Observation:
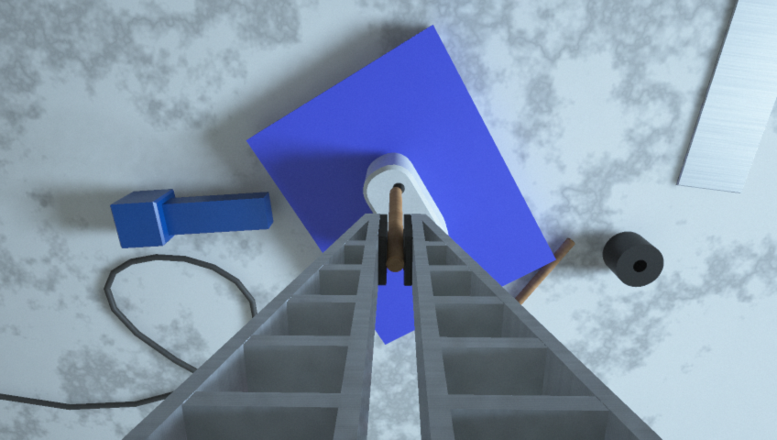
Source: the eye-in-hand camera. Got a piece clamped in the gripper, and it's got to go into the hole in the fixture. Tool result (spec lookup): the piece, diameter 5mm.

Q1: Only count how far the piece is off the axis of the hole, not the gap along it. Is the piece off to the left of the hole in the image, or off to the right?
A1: It's off to the left.

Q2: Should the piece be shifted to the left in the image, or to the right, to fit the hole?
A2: It should be shifted to the right.

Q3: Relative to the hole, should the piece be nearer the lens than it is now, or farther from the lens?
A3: Farther

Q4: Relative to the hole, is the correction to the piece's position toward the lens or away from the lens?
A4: Away from the lens

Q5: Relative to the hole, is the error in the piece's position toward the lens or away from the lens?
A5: Toward the lens
